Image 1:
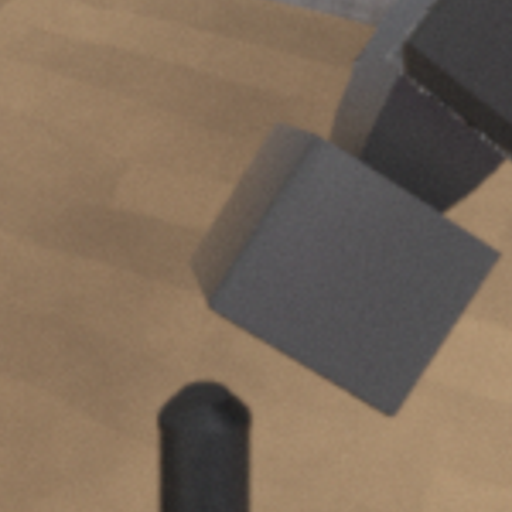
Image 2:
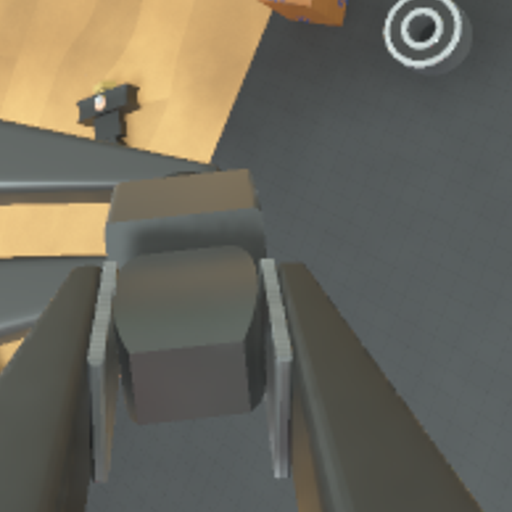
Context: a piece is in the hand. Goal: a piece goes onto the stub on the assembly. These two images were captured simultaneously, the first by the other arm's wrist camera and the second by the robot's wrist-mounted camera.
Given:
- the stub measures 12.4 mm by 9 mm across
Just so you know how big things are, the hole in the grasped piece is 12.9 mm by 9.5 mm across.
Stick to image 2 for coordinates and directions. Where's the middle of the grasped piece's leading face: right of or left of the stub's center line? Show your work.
Leading end at (188, 231), stub at (184, 194)
Gap along the axis ≈ 5.4 mm
Pushed straight on, it lands at (190, 237)
Its miss has a component of 5.6 px right
Scale that way ≈ 5.79 px/mm
Offset = 5.6 / 5.79 = 1.0 mm
=> right
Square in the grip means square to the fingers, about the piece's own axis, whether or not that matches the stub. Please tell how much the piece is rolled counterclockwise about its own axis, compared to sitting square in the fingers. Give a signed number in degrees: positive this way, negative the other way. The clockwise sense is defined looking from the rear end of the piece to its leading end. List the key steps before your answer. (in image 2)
Across its leading end, its midline runs from (119, 239) to (258, 224)
Square in the fingers, that would run from (119, 232) to (258, 230)
So it's rolled about 6° counterclockwise
=> 6
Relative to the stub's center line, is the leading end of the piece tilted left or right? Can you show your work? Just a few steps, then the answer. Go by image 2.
Leading end at (188, 231)
30 mm back along its center line: (189, 324)
If it were straight, that would be at (180, 194)
The difference has a component of 8.7 px right
At about 7.58 px/mm, that's 8.7 / 7.58 = 1.1 mm
Its rear end leans asin(1.1 / 30) = 2° that way, so its leading end points left
=> left
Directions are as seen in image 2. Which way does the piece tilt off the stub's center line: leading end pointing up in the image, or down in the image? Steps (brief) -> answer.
Leading end at (188, 231)
30 mm back along its center line: (189, 324)
If it were straight, that would be at (180, 194)
The difference has a component of 125.6 px down in the image
At about 7.87 px/mm, that's 125.6 / 7.87 = 16.0 mm
Its rear end leans asin(16.0 / 30) = 32° that way, so its leading end points up in the image
=> up
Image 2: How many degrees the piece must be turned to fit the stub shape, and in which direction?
6° clockwise
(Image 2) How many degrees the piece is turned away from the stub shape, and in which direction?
6° counterclockwise
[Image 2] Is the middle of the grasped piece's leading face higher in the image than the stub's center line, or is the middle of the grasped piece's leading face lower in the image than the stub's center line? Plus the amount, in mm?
7.3 mm lower
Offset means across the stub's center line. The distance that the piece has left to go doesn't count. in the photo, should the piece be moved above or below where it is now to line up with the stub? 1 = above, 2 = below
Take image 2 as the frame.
1
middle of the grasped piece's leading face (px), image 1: (281, 334)
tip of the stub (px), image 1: (204, 392)
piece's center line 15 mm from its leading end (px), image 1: (367, 201)
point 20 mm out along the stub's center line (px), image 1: (204, 181)
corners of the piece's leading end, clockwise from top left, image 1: (185, 260), (340, 354), (397, 423), (206, 308)
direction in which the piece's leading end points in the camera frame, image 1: [-0.53, 0.84, 0.08]
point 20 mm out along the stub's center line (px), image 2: (179, 166)
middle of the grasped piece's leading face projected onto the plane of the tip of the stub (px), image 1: (281, 389)
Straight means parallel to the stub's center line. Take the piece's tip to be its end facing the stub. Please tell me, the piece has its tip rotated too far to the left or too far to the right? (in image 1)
Too far to the left.
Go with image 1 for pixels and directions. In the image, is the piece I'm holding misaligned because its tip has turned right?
No
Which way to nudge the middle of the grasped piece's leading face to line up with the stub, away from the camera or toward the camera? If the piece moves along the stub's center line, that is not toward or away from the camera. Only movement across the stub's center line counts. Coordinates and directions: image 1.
toward
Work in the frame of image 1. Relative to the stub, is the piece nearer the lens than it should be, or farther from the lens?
Farther
